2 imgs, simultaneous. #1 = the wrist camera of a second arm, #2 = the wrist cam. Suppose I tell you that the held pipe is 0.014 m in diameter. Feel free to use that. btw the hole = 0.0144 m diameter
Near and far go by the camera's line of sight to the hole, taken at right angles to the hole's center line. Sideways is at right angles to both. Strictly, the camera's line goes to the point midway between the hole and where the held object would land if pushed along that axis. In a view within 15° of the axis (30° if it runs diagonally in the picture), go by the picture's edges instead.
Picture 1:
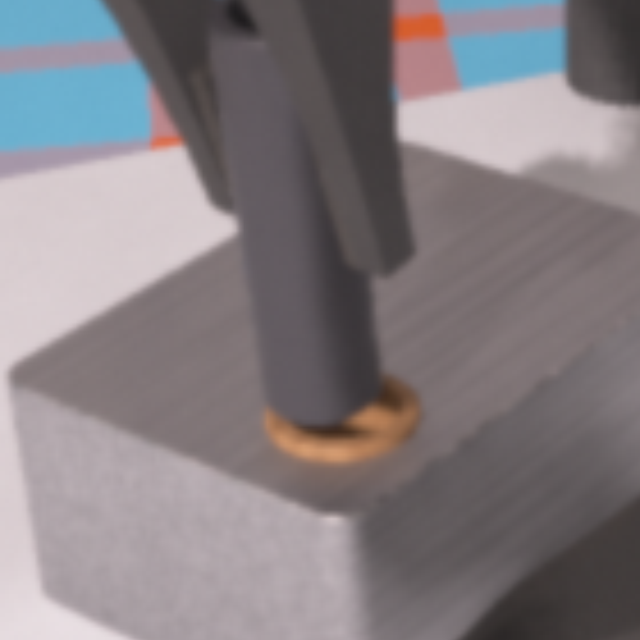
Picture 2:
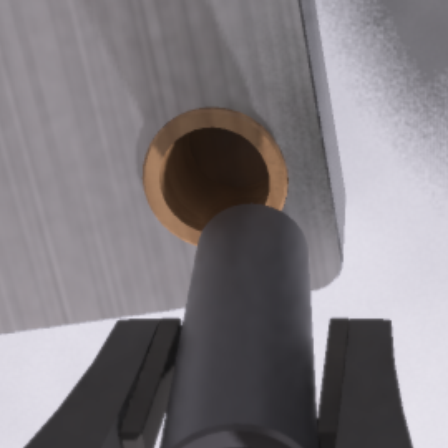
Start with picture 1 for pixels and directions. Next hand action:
Swing the held pipe's rear end 2.3 deg to the right and 6.7 deg further from the camera, pivoting on its leading end. Move the held pipe 0.002 m to the right and 0.009 m further from the camera. Then guide it straight in.
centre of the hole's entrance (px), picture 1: (342, 407)
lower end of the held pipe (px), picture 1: (322, 386)
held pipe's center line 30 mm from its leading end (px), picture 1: (294, 165)
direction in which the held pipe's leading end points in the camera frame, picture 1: [0.08, 0.72, 0.69]
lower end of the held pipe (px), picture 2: (253, 255)
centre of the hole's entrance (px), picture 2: (214, 181)
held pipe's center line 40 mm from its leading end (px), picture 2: (241, 435)
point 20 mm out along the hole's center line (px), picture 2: (191, 225)
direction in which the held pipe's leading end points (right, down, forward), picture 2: [-0.11, -0.45, 0.89]
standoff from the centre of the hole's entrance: 0.009 m
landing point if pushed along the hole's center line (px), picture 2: (259, 235)
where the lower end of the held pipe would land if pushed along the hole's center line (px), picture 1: (327, 448)
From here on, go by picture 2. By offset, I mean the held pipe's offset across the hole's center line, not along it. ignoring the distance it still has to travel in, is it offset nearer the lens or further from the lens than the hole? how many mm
further from the lens, 5 mm
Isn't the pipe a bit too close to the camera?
No
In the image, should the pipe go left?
Yes
